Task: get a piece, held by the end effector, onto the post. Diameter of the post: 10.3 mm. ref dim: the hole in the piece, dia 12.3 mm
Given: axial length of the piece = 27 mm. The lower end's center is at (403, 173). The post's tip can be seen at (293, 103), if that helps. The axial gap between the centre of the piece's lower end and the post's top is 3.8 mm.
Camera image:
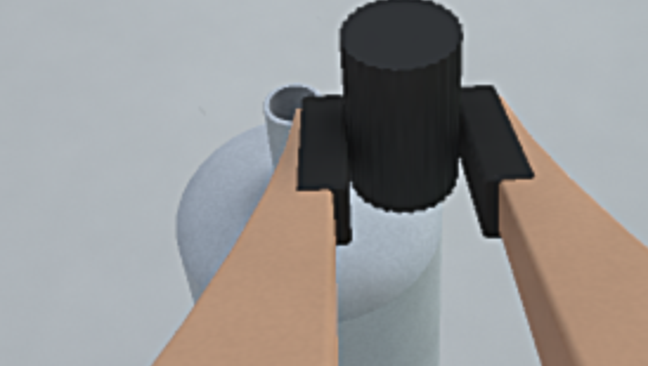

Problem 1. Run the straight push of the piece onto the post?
Not yet. Swing the piece's upper end 3.9° towards the camera, pivoting on its lower end. Move the piece 16.5 mm left and 20.8 mm away from the camera. Then push it straight on.
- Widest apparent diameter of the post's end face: 61 px
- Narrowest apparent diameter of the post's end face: 42 px
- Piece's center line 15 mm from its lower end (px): (401, 98)
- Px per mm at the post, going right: 5.9
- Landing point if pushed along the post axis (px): (403, 189)
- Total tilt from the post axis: 3.9°
